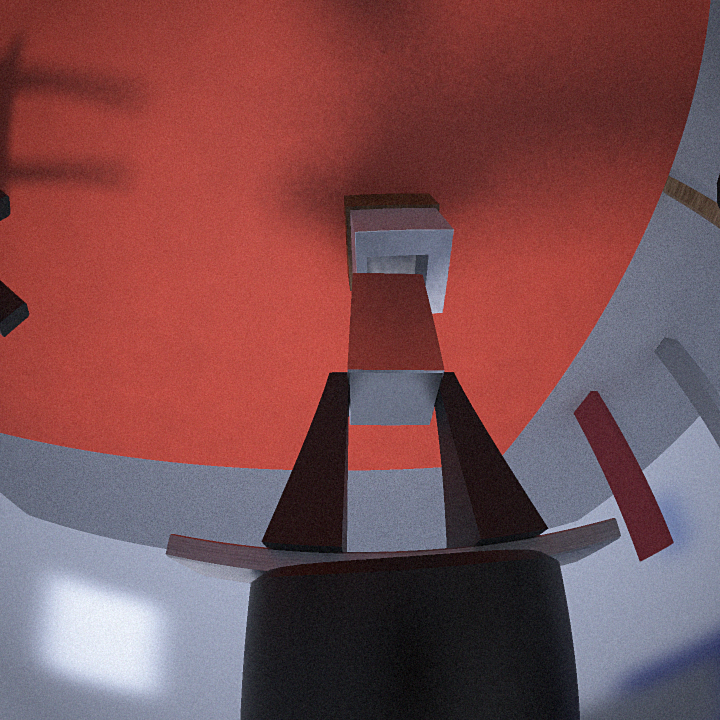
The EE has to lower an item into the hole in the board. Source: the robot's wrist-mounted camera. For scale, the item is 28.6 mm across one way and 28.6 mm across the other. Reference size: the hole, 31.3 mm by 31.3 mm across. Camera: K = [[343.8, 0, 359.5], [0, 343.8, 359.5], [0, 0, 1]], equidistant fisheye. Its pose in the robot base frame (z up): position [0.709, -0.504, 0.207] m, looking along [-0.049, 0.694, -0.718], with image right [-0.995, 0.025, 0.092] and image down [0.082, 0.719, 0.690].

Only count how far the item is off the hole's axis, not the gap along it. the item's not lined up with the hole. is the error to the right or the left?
to the left
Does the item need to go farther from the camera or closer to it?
Farther from the camera, by 11.7 mm.
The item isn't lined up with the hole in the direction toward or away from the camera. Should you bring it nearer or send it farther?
Farther
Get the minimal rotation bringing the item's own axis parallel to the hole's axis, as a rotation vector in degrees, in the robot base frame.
[2, -6, 0]
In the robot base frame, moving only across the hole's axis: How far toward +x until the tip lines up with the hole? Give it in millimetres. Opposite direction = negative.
-10.6
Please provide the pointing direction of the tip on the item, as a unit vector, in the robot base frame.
[-0.11, -0.03, -0.99]
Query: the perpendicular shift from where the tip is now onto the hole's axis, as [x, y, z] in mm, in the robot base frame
[-10.6, 9.1, 0.0]
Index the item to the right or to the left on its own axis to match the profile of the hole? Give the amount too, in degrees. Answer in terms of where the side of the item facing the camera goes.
1.4° left
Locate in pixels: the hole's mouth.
(397, 282)
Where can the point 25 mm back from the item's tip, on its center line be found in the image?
(389, 339)
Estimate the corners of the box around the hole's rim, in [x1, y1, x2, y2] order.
[366, 254, 428, 308]
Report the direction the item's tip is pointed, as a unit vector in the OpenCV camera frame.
[0.01, -0.72, 0.70]
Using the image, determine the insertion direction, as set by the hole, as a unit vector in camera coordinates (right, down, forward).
[-0.09, -0.69, 0.72]
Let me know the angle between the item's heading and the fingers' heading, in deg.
1.3
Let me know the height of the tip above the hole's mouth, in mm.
29.7
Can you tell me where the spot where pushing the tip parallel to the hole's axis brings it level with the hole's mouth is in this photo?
(377, 268)
